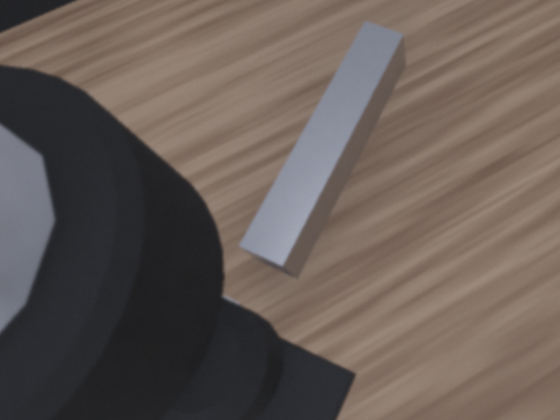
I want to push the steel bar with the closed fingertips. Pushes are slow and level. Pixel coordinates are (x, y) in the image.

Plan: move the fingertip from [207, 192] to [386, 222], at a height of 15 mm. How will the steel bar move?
It slides, and turns counterclockwise by about 50° (seen from above).
